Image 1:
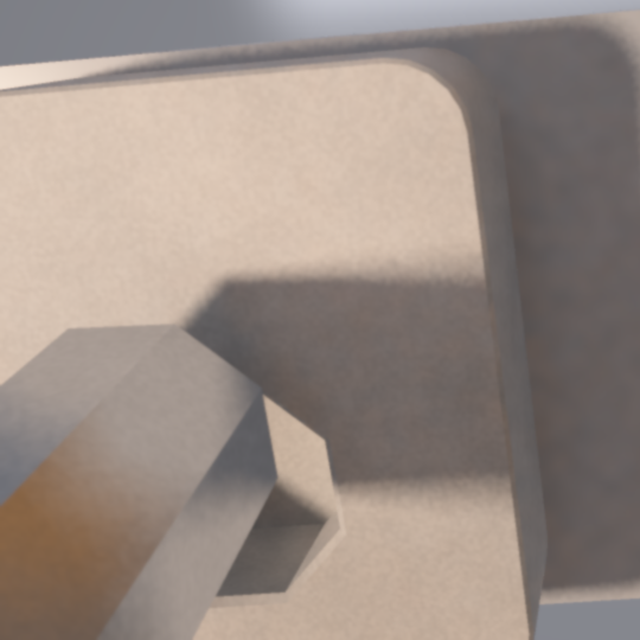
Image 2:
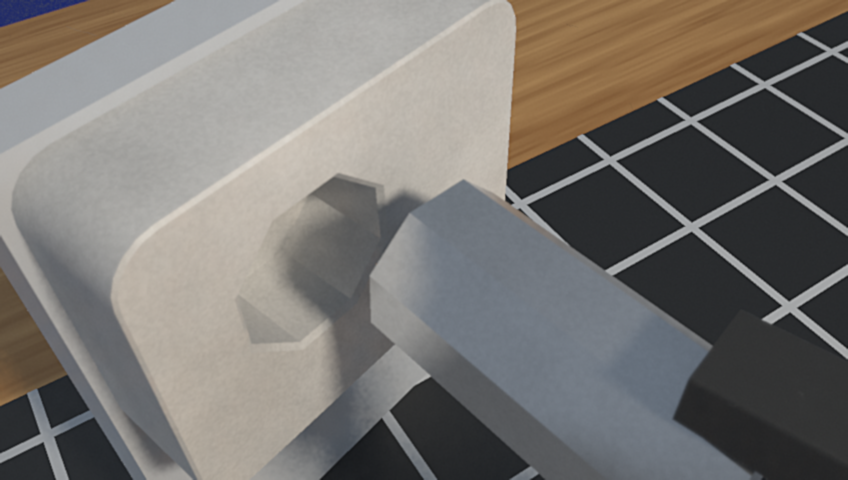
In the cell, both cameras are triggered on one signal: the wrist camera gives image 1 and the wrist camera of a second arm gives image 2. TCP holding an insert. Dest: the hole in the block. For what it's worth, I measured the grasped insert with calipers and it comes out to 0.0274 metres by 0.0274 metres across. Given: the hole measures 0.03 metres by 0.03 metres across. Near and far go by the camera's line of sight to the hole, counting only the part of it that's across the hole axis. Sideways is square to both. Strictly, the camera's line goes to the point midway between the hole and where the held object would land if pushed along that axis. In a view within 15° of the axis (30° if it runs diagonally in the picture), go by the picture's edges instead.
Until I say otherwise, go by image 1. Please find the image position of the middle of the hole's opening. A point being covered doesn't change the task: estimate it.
(214, 496)

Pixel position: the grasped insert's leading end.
(147, 438)

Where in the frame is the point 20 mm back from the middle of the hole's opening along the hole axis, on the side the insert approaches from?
(142, 582)

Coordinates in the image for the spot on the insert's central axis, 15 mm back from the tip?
(86, 514)

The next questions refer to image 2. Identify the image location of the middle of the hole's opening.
(319, 266)

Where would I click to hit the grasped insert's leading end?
(433, 256)

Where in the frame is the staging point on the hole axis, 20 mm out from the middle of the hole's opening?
(411, 331)

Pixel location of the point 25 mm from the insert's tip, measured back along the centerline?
(550, 348)

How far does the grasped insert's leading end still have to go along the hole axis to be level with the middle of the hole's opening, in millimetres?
13 mm

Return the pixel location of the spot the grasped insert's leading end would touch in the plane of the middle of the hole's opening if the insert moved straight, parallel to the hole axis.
(377, 221)

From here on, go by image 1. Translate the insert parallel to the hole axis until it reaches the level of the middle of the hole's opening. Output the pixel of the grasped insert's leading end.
(193, 396)

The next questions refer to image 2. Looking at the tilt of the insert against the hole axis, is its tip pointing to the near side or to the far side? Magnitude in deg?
1.4° to the far side

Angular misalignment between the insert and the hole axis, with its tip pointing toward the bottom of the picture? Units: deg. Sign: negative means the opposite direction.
-5.5

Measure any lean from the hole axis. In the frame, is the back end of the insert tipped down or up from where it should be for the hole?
down

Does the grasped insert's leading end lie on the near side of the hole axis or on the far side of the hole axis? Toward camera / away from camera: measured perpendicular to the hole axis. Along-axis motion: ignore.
far side

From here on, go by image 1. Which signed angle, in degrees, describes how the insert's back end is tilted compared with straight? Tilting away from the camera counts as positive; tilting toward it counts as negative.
+2.3°

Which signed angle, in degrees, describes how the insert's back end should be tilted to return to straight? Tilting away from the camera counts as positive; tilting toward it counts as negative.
-2.3°
